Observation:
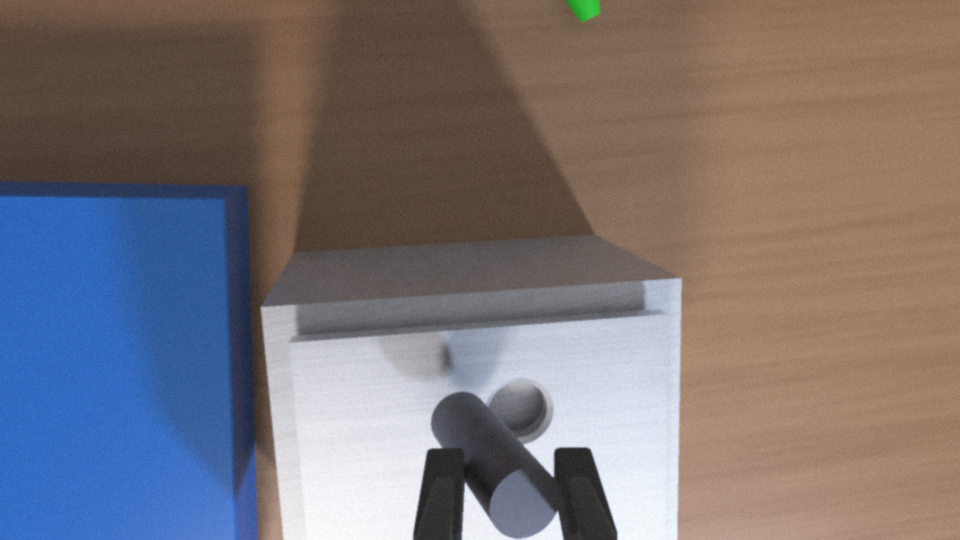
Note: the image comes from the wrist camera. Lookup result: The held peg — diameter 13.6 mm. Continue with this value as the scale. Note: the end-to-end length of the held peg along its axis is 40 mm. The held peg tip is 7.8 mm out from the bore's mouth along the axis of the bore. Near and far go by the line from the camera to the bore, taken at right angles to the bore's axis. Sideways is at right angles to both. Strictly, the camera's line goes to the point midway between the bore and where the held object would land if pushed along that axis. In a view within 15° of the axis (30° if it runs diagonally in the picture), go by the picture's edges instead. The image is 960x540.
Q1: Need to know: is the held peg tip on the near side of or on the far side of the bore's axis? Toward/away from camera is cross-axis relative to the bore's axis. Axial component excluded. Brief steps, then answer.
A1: Tip at (459, 419), bore at (519, 411)
Gap along the axis ≈ 7.8 mm
Pushed straight in, it lands at (455, 407)
Its miss has a component of 28.8 px to the near side
Scale that way ≈ 3.88 px/mm
Offset = 28.8 / 3.88 = 7.4 mm
Answer: Near side

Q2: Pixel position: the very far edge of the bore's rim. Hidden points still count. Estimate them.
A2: (529, 437)

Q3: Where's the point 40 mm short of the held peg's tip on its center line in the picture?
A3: (525, 502)

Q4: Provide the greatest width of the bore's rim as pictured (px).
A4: 60 px

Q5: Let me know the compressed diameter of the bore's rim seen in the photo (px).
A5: 55 px

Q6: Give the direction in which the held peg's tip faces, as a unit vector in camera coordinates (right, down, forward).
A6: [-0.32, -0.18, 0.93]

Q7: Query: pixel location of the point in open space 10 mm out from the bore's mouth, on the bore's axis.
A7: (527, 428)

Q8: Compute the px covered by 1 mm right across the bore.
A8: 4.1

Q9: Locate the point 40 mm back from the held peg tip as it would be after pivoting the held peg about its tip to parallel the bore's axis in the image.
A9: (485, 508)
